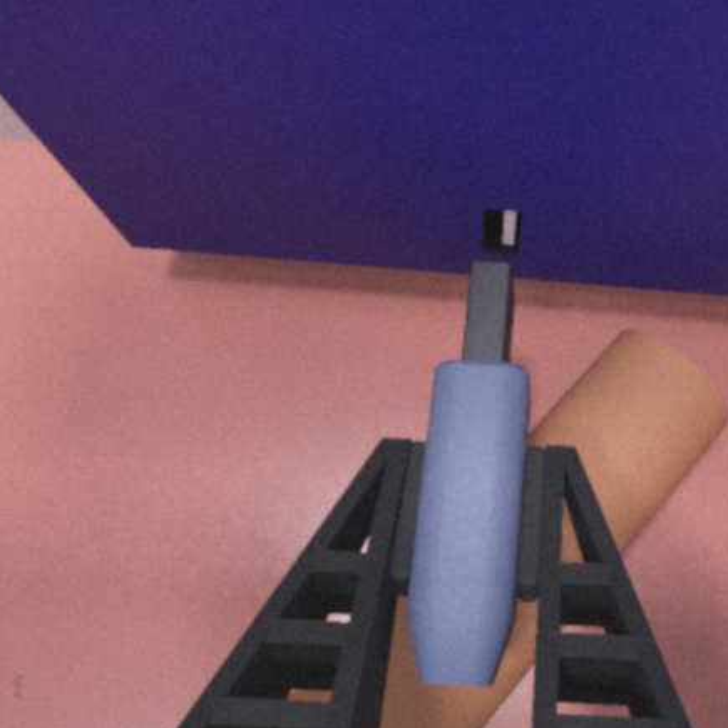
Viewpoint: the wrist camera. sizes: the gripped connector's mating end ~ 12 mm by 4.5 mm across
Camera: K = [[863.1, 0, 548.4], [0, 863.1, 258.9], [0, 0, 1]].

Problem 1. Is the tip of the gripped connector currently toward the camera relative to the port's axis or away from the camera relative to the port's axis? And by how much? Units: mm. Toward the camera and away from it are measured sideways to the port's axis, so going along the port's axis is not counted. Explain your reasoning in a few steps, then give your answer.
Tip at x=494, y=281, port at x=501, y=232
Gap along the axis ≈ 8.4 mm
Pushed straight in, it lands at x=500, y=216
Its miss has a component of 15.8 px toward the camera
Scale that way ≈ 3.62 px/mm
Offset = 15.8 / 3.62 = 4.4 mm
Answer: Toward, 4.4 mm
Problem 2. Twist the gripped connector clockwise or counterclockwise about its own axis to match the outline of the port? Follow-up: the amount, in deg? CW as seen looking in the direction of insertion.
Clockwise, 4°
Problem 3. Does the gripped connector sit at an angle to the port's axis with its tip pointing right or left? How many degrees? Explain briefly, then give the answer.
Tip at x=494, y=281
30 mm back along its center line: x=470, y=552
If it were straight, that would be at x=470, y=552
The difference has a component of 0.0 px left
At about 9.83 px/mm, that's 0.0 / 9.83 = 0.0 mm
Its tail end leans asin(0.0 / 30) = 0° that way
Answer: 0°
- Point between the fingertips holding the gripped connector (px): x=479, y=454
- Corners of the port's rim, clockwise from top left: x=482, y=208, x=523, y=212, x=518, y=254, x=482, y=251
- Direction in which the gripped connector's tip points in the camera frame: [0.06, -0.91, 0.41]
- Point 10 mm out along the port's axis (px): x=494, y=307
